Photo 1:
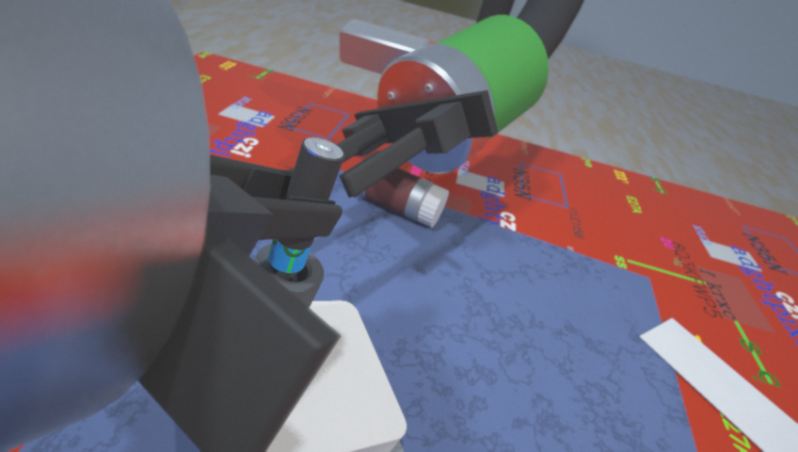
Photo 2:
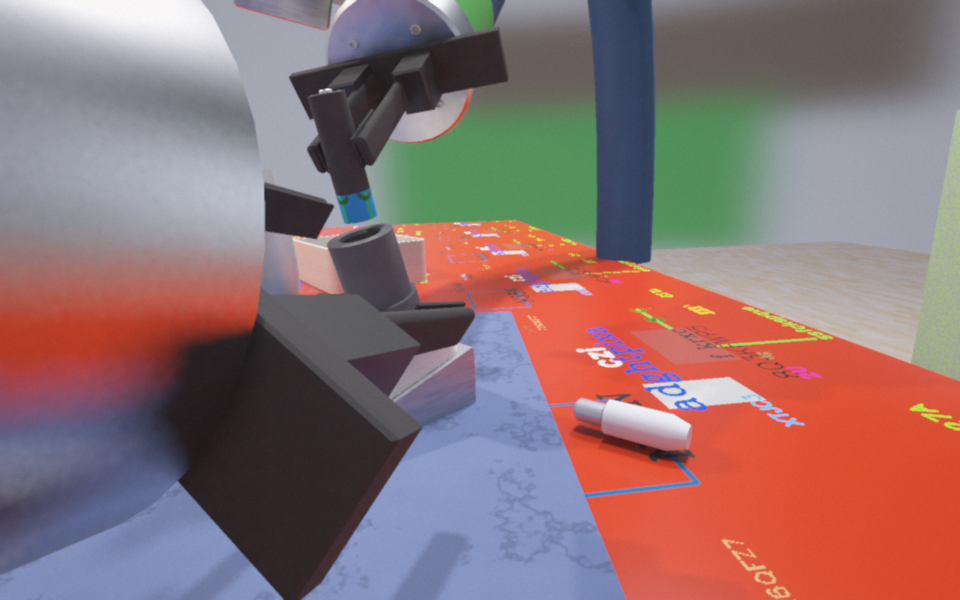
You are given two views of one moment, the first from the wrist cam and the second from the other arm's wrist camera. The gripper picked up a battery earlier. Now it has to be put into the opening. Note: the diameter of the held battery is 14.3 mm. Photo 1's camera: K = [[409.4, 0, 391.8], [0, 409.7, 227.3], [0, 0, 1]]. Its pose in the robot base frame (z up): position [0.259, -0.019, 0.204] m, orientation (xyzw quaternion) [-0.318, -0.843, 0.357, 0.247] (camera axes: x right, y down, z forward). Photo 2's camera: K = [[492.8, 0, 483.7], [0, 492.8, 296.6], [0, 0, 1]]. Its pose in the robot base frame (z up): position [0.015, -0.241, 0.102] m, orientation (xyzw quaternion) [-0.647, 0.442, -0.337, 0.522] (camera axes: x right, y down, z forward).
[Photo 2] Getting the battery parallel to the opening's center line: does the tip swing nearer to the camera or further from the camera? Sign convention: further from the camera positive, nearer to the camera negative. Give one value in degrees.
+1
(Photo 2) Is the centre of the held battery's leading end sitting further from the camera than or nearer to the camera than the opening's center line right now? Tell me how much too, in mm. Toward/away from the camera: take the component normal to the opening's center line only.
4.4 mm further
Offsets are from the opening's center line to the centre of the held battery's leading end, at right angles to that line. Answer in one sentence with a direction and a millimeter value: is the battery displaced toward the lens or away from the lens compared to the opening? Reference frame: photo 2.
It is displaced 4.4 mm away from the lens.
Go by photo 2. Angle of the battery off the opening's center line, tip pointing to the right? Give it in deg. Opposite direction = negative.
-3
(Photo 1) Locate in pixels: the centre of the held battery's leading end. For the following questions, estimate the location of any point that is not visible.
[286, 260]
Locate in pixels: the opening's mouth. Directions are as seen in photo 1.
[290, 265]
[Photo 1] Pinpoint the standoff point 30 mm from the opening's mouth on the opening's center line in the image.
[315, 207]
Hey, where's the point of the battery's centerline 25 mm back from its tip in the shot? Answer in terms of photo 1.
[303, 209]
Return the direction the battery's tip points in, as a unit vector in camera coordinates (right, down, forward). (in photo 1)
[-0.38, 0.77, 0.51]
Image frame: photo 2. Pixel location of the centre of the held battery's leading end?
[360, 219]
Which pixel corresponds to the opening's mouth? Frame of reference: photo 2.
[360, 235]
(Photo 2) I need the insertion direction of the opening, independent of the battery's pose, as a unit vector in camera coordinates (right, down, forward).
[0.21, 0.89, 0.40]
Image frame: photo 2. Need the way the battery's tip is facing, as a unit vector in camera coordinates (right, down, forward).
[0.17, 0.91, 0.38]
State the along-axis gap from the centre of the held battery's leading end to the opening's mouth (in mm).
5.3
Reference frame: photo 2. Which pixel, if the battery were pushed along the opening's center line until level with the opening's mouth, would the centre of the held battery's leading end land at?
[364, 231]
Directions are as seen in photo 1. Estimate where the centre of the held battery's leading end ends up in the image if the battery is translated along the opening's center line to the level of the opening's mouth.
[282, 270]
